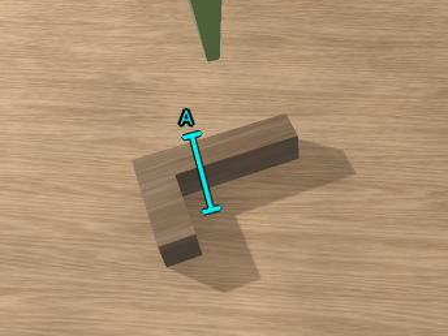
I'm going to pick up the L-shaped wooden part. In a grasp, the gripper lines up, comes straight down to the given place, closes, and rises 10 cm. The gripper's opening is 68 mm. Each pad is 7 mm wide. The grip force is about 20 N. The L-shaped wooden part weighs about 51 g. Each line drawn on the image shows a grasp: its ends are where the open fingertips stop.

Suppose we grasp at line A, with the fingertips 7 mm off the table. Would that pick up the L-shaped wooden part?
Yes.
